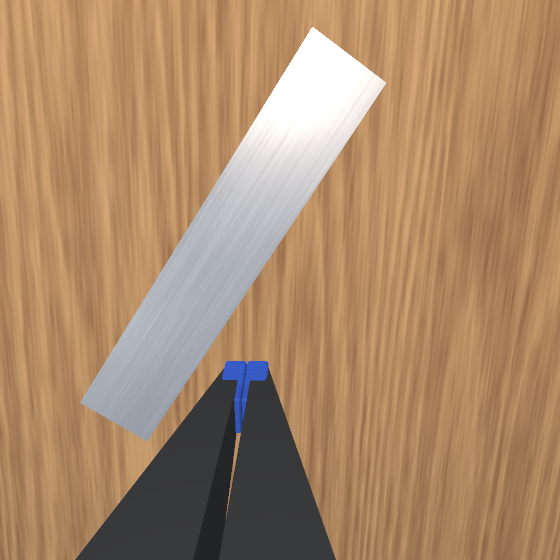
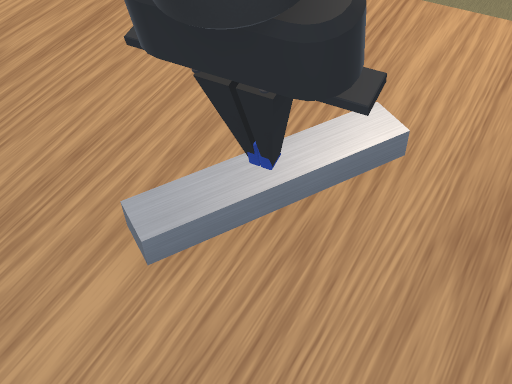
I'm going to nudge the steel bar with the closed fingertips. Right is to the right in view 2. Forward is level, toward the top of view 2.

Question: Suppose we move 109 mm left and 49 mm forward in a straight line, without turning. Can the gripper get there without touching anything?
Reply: Yes.
